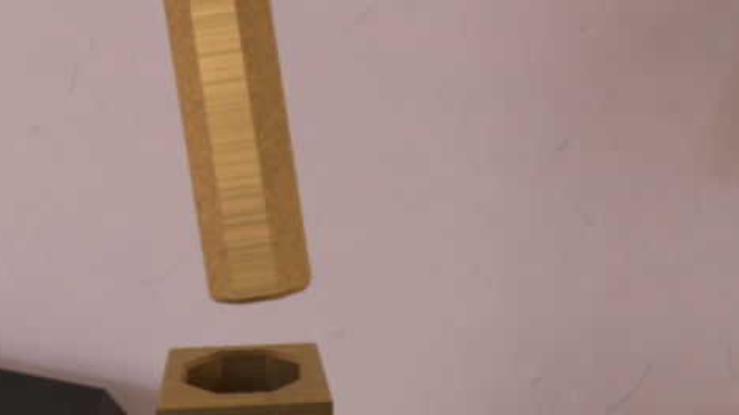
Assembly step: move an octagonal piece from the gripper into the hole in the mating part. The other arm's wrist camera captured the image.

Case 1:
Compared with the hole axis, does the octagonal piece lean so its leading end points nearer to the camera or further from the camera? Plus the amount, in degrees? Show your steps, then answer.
If it were straight, the octagonal piece would be seen about 75° from end-on
It's seen about 80° from end-on
Its back end leans 80 - 75 = 5° further from the camera, so its leading end points nearer to the camera
Final answer: Nearer, 5°

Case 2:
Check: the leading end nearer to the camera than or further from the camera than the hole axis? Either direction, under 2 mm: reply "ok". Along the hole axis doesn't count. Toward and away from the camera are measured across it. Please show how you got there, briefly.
Leading end at [262, 293], hole at [243, 369]
Gap along the axis ≈ 6.9 mm
Pushed straight in, it lands at [264, 368]
Its miss has a component of 0.3 px further from the camera
Scale that way ≈ 3.88 px/mm
Offset = 0.3 / 3.88 = 0.1 mm
Final answer: ok

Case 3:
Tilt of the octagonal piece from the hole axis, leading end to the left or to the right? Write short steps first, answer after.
Leading end at [262, 293]
20 mm back along its center line: [228, 69]
If it were straight, that would be at [257, 66]
The difference has a component of 29.1 px to the left
At about 11.54 px/mm, that's 29.1 / 11.54 = 2.5 mm
Its back end leans asin(2.5 / 20) = 7° that way, so its leading end points to the right
Final answer: Right
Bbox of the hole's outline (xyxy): [185, 350, 301, 391]
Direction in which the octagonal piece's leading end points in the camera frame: [0.15, 0.99, 0.05]
